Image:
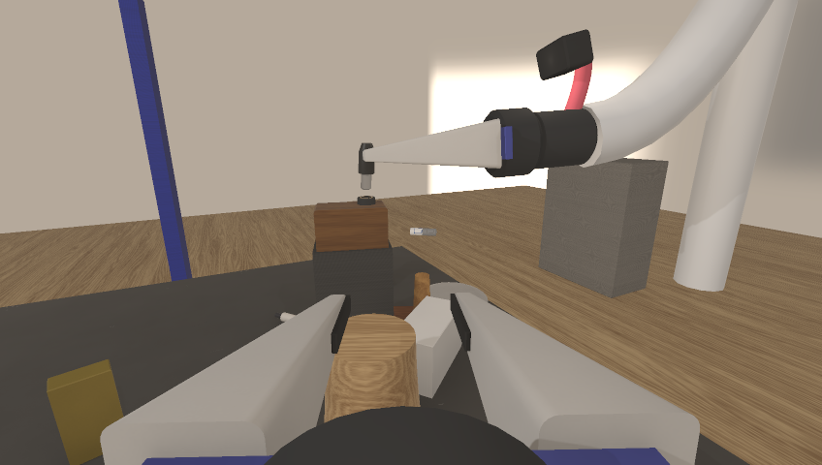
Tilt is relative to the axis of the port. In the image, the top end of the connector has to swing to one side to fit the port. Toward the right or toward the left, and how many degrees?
Toward the left, 3°
